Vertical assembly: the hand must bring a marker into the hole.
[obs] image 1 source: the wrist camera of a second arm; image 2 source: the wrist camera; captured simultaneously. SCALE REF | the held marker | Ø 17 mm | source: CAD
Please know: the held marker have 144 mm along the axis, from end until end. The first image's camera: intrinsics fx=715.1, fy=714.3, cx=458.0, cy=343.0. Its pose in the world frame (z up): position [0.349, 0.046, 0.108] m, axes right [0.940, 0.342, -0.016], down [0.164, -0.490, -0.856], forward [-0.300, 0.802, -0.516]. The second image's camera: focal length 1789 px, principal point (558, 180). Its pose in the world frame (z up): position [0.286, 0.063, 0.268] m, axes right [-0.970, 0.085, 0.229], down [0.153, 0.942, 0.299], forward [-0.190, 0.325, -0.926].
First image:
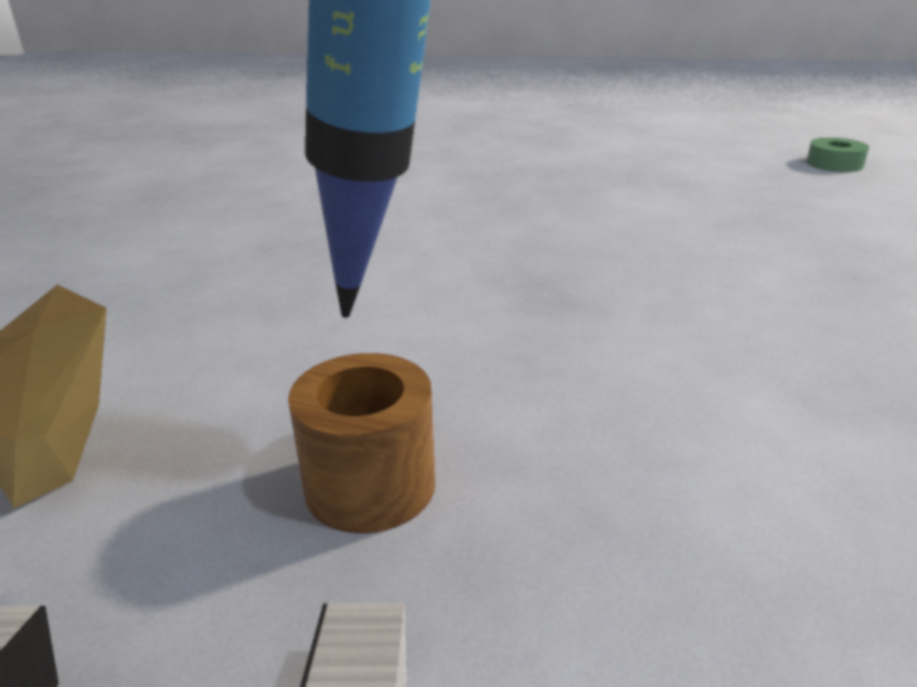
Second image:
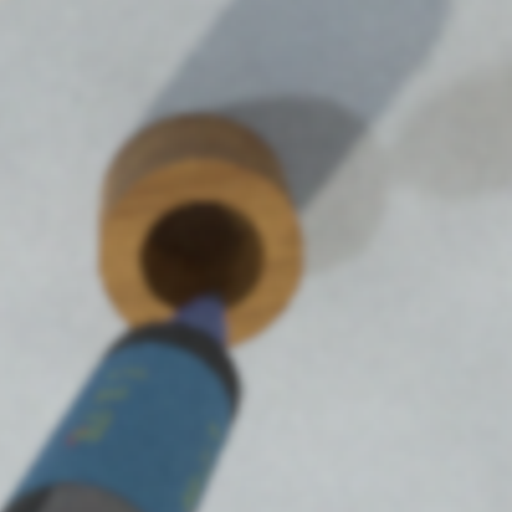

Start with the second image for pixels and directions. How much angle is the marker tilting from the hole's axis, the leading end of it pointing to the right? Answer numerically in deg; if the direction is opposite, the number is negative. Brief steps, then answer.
Leading end at (217, 297)
50 mm back along its center line: (135, 451)
If it were straight, that would be at (241, 466)
The difference has a component of 102.8 px to the left
At about 9.69 px/mm, that's 102.8 / 9.69 = 10.6 mm
Its tail end leans asin(10.6 / 50) = 12° that way, so its leading end points to the right
So: 12
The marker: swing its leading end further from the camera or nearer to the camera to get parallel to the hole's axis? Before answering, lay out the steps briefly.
Leading end at (217, 297)
50 mm back along its center line: (135, 451)
If it were straight, that would be at (241, 466)
The difference has a component of 27.2 px nearer to the camera
At about 8.55 px/mm, that's 27.2 / 8.55 = 3.2 mm
Its tail end leans asin(3.2 / 50) = 4° that way, so its leading end points further from the camera
So: Nearer
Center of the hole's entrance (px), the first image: (360, 390)
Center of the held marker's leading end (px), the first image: (345, 315)
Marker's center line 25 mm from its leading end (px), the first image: (354, 198)
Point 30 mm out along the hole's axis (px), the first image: (346, 254)
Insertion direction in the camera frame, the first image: [0.02, 0.86, 0.52]
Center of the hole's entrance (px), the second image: (202, 258)
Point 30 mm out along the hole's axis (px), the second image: (213, 339)
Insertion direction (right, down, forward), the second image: [-0.23, -0.30, 0.93]
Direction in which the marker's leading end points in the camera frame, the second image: [-0.01, -0.26, 0.97]
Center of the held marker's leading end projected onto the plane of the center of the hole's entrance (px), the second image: (210, 253)
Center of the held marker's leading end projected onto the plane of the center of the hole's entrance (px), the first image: (353, 390)
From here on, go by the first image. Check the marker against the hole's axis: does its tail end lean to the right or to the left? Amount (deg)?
8° right
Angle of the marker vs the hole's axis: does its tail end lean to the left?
No
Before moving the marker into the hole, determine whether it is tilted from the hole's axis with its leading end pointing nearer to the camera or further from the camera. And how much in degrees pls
10° further
